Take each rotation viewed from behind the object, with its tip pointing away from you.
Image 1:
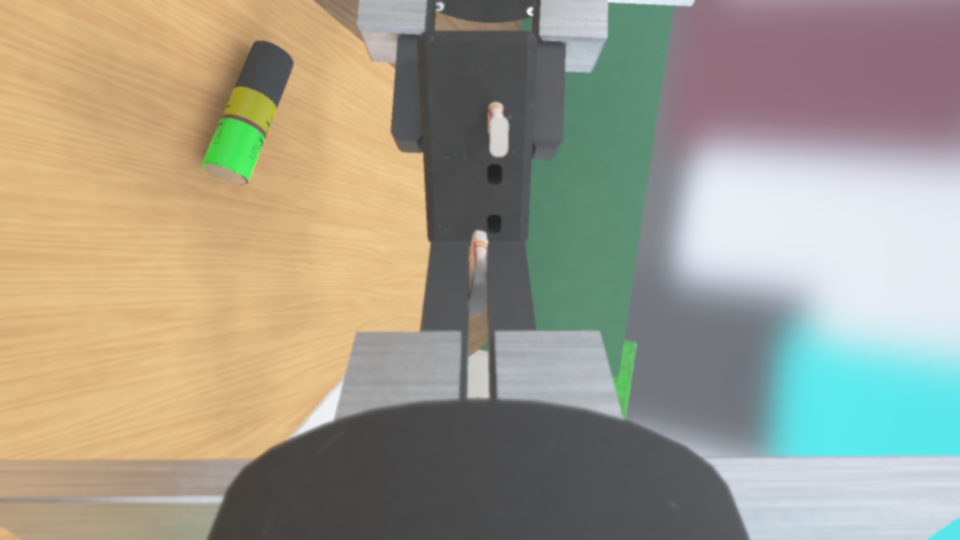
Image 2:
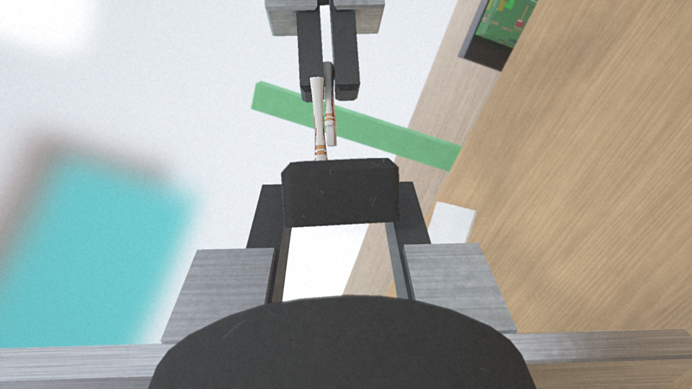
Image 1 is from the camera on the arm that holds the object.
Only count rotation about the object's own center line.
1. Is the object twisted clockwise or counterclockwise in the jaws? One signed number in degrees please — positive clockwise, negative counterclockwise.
12
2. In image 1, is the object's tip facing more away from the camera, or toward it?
away
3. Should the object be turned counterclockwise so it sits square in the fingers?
yes
